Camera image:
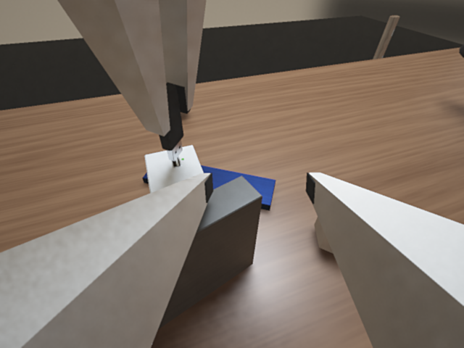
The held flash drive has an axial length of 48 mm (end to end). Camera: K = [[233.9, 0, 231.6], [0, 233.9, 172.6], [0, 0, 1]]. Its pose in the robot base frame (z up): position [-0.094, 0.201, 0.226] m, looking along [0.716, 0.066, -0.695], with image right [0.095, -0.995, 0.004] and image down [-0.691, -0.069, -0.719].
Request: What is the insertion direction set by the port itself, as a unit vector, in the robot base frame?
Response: [0.00, 0.00, -1.00]
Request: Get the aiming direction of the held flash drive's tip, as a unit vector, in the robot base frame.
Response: [0.09, 0.05, -0.99]
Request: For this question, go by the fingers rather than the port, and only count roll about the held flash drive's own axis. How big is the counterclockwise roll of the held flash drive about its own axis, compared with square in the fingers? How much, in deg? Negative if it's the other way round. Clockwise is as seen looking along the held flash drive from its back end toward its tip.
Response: 2
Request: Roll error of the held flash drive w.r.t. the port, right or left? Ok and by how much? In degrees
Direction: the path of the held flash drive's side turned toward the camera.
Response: Left, 41 degrees
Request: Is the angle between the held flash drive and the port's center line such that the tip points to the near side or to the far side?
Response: Far side
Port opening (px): (175, 161)
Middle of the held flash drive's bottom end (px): (176, 154)
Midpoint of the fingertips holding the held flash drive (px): (171, 119)
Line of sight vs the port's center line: 50 degrees
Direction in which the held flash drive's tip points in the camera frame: [-0.04, 0.65, 0.76]
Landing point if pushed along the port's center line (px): (177, 161)
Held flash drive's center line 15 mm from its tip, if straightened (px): (172, 137)
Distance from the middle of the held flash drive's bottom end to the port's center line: 1.5 mm
